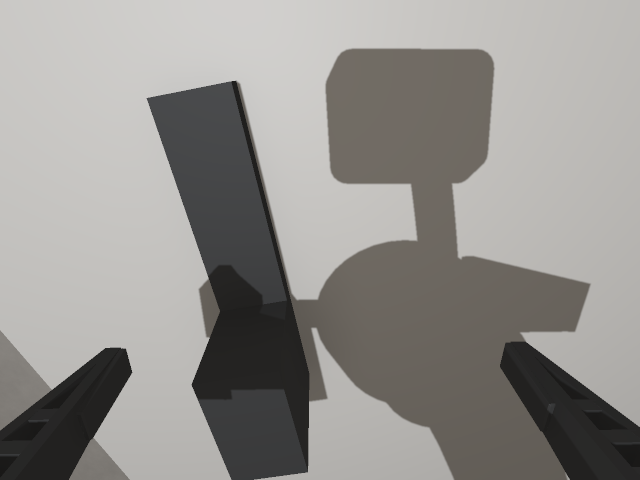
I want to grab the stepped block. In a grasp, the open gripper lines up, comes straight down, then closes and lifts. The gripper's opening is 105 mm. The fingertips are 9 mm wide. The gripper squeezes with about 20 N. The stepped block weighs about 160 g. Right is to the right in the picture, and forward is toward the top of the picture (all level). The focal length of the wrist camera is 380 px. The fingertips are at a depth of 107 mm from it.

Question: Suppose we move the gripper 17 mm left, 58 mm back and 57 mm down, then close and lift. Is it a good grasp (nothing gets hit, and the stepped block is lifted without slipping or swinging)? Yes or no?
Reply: Yes

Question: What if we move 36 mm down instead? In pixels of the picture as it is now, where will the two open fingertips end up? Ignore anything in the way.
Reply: (173, 291) and (457, 287)
